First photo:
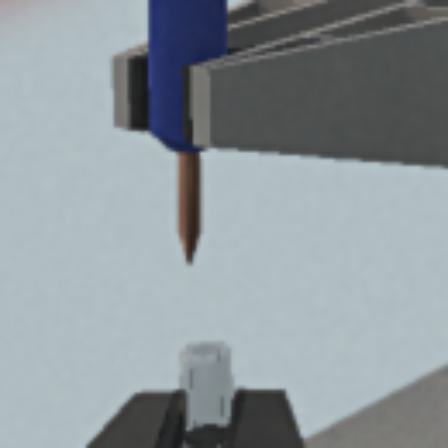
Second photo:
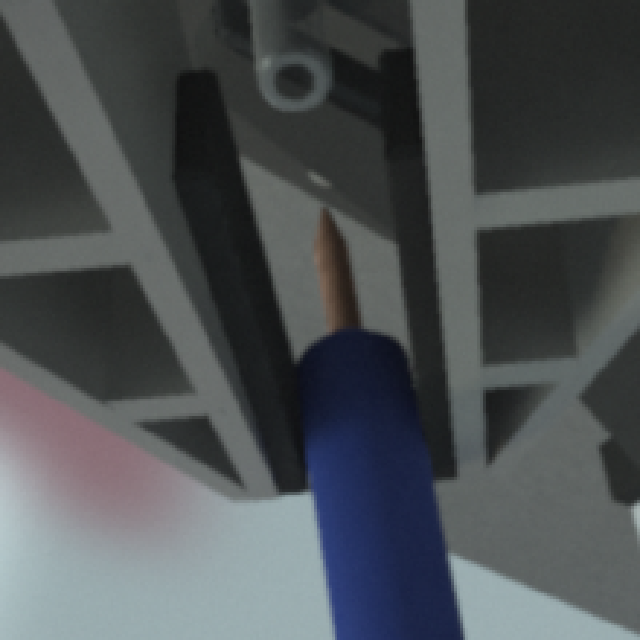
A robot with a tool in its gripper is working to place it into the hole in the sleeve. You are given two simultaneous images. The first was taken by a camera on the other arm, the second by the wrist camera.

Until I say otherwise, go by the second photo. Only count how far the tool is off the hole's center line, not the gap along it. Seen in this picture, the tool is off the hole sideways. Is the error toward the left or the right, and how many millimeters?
Toward the right, 1.2 mm
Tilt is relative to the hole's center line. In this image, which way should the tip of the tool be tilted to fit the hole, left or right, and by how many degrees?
Right, 3 degrees
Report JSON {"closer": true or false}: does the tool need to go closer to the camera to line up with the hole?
{"closer": true}
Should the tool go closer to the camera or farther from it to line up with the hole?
Closer
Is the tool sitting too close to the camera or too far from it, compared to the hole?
Too far
